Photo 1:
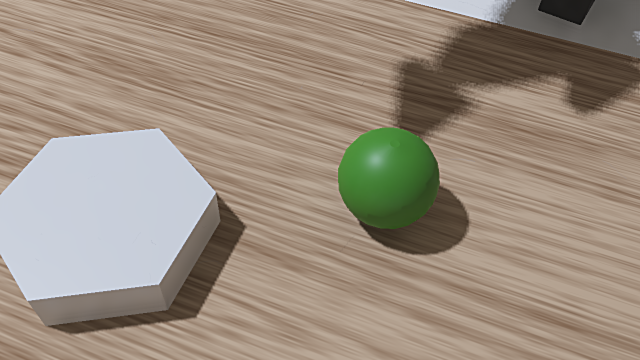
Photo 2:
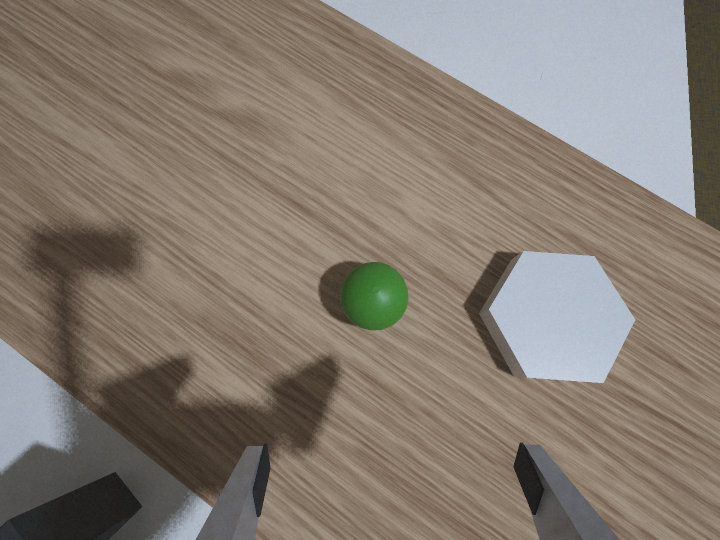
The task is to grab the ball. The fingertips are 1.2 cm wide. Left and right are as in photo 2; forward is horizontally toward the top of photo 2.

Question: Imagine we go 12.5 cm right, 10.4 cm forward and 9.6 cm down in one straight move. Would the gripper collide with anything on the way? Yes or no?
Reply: No
